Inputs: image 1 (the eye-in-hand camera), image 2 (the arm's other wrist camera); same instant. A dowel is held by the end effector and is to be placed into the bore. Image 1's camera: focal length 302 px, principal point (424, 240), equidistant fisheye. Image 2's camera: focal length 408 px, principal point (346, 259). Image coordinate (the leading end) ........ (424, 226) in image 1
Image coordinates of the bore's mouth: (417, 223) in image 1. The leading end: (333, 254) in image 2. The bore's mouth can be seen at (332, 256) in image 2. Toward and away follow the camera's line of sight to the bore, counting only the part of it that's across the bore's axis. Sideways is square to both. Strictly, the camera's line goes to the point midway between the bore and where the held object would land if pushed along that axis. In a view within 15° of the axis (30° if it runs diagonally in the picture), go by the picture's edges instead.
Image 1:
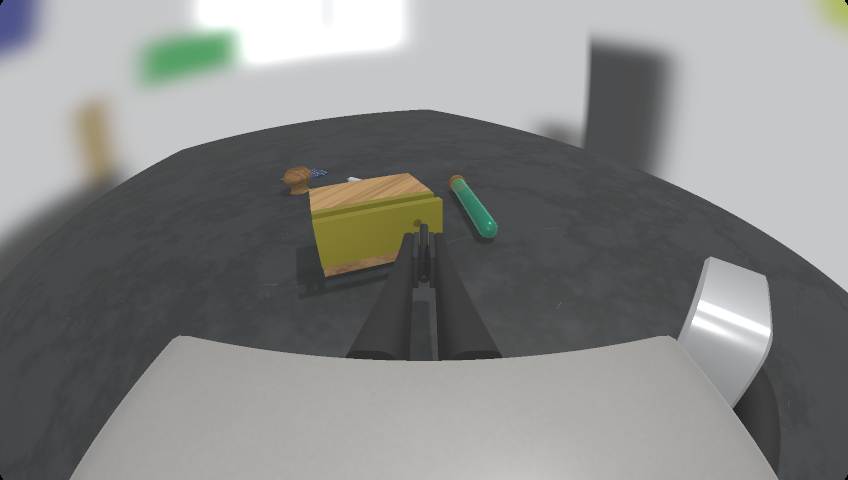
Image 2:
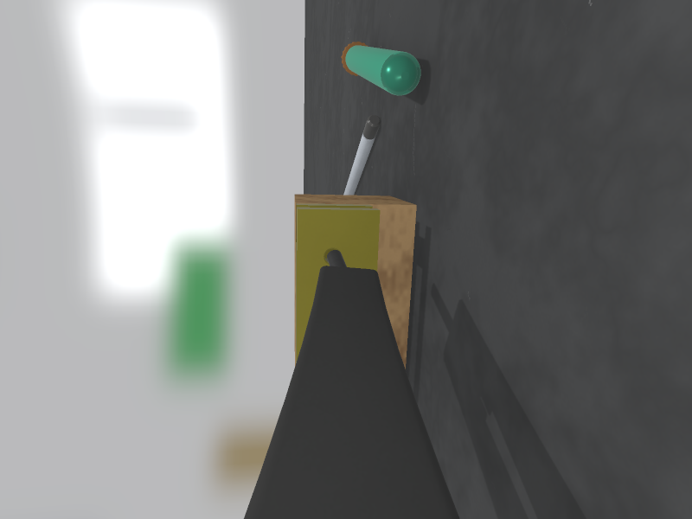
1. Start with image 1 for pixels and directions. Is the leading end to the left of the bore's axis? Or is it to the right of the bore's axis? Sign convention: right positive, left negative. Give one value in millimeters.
2
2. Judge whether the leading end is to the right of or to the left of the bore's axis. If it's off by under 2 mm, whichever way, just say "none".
none
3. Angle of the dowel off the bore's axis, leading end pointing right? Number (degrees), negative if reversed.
22
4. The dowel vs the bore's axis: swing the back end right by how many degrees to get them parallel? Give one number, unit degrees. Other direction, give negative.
22
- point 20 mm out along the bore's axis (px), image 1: (431, 239)
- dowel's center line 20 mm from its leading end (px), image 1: (424, 249)
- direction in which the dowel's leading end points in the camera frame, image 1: [0.00, -0.60, 0.80]
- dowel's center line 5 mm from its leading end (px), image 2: (337, 264)
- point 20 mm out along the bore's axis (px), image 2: (339, 272)
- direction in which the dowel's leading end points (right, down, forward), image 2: [-0.24, -0.57, 0.78]
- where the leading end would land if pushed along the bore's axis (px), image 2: (332, 251)
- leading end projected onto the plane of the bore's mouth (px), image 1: (420, 222)
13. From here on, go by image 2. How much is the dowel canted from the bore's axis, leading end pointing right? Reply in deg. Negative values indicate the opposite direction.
-7
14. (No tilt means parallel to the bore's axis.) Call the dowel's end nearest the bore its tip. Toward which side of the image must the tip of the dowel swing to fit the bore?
Right
